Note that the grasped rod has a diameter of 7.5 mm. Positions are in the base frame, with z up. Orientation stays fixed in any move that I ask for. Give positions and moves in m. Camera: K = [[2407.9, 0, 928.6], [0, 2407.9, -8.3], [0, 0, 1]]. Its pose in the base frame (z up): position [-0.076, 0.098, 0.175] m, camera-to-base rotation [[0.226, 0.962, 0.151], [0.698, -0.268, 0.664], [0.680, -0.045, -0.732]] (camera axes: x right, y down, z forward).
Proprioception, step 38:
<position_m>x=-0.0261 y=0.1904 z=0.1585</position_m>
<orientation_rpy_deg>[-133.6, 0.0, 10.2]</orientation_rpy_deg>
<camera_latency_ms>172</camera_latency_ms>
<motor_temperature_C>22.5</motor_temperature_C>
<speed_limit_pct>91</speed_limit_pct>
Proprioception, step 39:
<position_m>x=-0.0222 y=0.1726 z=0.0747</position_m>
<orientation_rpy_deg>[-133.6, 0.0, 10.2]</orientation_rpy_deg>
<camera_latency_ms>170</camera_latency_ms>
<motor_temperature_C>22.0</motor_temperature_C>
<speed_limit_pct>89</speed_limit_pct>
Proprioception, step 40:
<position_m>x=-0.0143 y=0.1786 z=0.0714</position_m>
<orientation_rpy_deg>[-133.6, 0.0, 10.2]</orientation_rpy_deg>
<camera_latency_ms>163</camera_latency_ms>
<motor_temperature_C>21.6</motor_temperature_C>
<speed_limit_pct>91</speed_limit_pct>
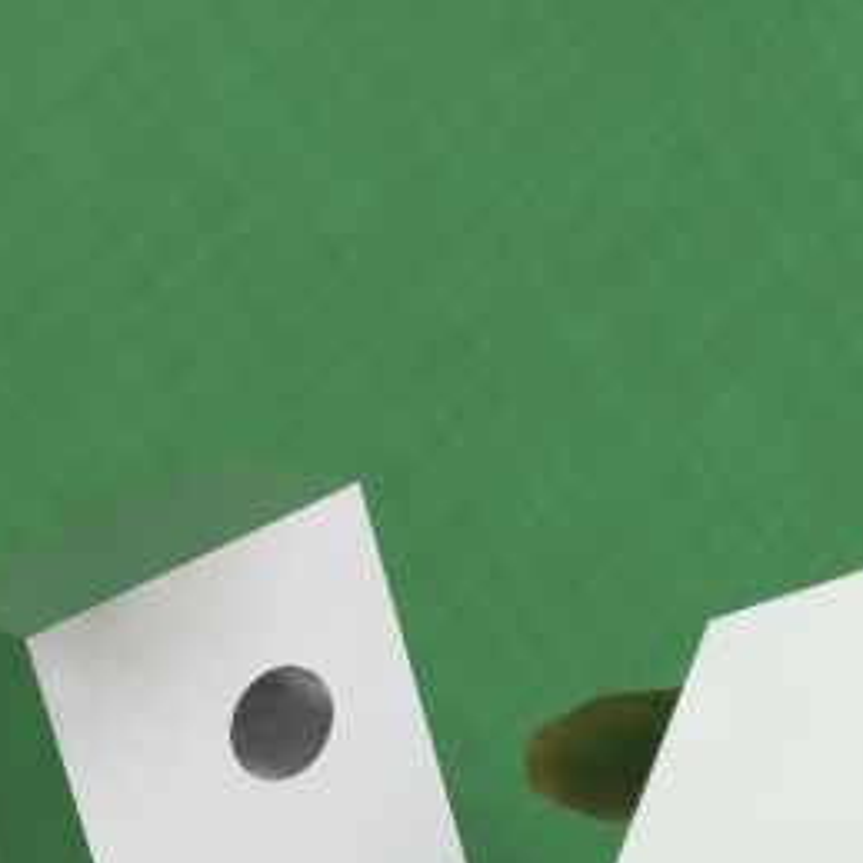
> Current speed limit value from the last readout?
91%
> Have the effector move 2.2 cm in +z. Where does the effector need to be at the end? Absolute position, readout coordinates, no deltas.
x=-0.0143 y=0.1786 z=0.0934
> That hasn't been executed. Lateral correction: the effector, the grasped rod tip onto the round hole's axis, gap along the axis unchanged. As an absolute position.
x=-0.0137 y=0.1747 z=0.0714
